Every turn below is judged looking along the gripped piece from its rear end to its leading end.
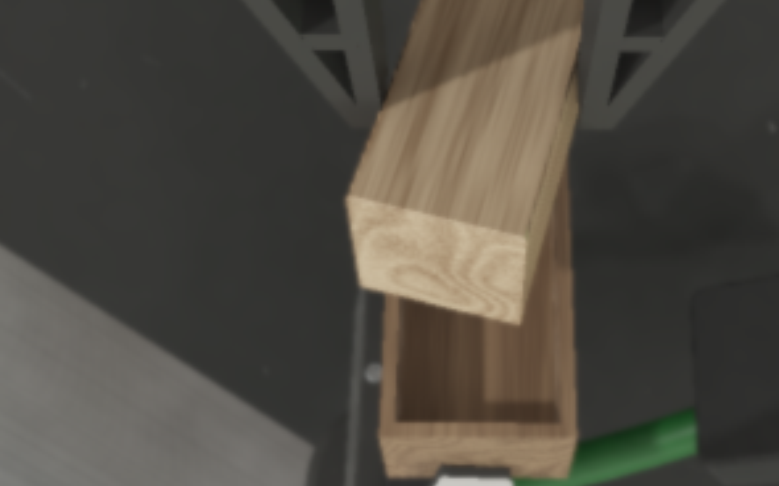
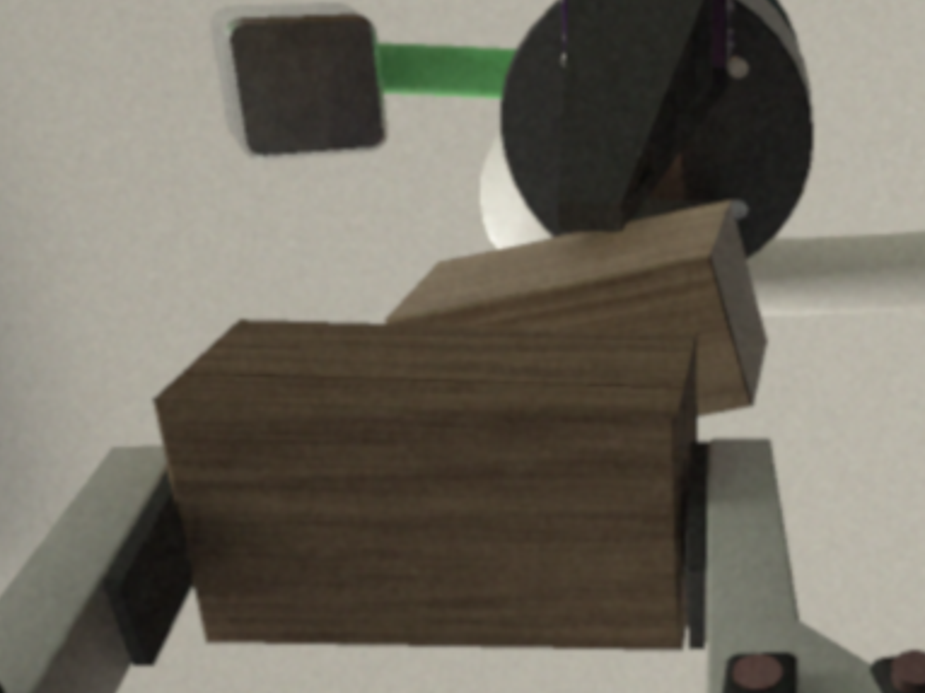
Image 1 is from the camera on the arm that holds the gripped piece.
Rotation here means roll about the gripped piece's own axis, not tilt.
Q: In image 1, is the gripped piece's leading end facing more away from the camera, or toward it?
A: Away
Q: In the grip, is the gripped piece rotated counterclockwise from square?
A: No
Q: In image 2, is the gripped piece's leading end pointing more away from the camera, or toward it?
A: Toward
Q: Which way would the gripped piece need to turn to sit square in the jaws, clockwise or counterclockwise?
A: Counterclockwise
